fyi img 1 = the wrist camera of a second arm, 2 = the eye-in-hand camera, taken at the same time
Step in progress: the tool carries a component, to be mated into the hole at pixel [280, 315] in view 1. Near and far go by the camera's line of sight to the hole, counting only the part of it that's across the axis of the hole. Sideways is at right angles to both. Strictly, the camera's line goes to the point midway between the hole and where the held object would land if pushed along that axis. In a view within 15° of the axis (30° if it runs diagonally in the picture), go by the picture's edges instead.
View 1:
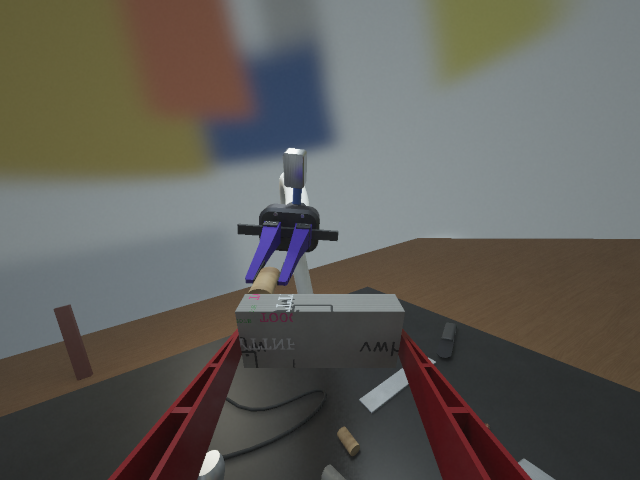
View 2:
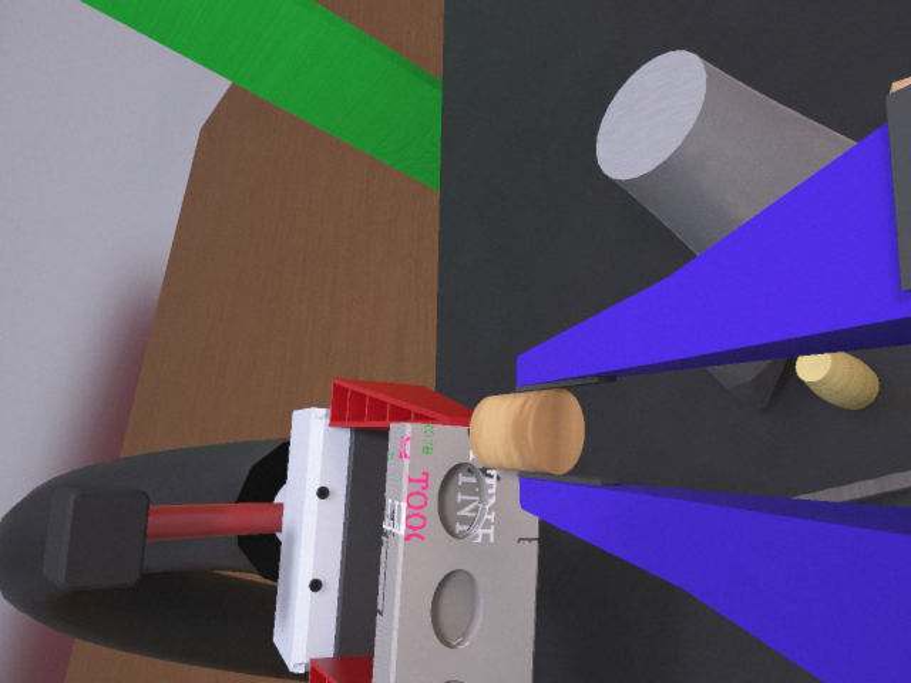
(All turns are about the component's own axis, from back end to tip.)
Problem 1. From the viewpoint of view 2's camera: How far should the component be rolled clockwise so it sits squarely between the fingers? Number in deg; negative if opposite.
-4
